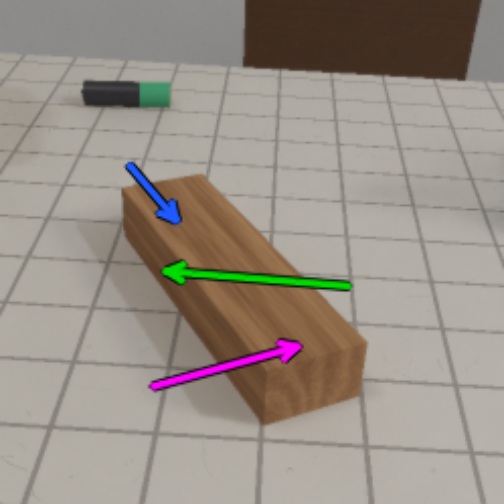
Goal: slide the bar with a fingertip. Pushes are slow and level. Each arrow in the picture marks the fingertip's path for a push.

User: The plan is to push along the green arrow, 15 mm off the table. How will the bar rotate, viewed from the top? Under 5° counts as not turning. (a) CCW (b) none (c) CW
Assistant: c
